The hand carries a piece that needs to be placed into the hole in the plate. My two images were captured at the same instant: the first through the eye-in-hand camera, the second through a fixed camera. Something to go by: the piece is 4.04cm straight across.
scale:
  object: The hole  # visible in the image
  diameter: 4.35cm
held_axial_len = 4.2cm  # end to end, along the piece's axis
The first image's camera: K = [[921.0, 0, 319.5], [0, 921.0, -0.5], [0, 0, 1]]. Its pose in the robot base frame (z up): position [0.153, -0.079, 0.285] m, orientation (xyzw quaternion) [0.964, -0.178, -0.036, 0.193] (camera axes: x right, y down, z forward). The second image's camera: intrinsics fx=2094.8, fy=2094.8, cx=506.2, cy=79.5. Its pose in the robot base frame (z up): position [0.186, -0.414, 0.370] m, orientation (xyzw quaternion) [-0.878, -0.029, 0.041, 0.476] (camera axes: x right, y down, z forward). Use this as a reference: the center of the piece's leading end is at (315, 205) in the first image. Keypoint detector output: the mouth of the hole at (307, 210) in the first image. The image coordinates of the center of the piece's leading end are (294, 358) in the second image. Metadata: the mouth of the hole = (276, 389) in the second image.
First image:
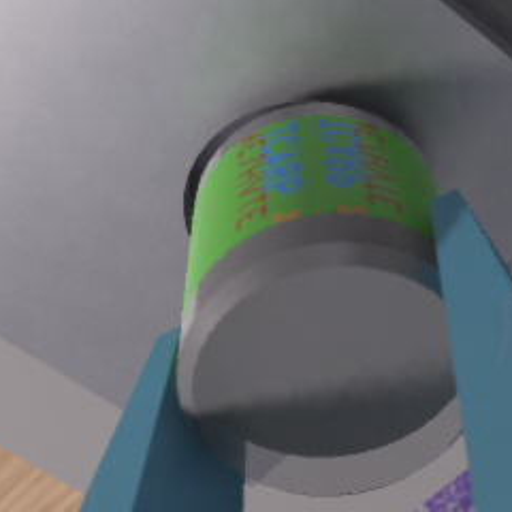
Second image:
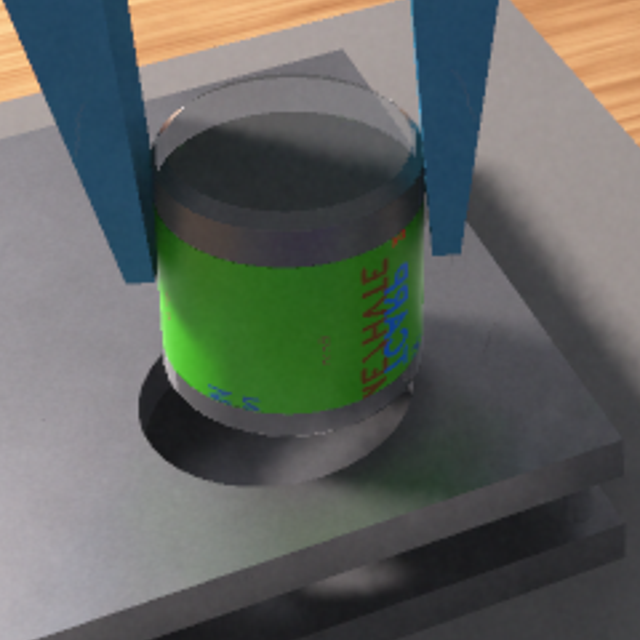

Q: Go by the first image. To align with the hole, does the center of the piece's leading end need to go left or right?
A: Left

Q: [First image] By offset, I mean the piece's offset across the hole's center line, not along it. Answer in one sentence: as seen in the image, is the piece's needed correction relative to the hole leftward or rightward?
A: Its needed correction is leftward.

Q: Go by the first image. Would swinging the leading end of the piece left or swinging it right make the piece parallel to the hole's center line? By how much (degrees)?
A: Right, 4°

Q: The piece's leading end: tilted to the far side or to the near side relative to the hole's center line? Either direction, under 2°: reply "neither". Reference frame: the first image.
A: Far side

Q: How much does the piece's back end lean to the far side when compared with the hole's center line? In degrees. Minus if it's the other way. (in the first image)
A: -3

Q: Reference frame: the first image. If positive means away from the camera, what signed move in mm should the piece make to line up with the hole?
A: +3.9 mm
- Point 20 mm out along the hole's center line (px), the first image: (306, 287)
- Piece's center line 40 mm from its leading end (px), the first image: (335, 377)
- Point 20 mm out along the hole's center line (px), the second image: (262, 290)
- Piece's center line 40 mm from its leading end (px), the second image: (288, 149)
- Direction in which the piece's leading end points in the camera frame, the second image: [-0.03, 0.85, 0.53]
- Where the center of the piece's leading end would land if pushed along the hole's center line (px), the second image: (296, 377)
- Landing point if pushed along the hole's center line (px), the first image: (316, 192)
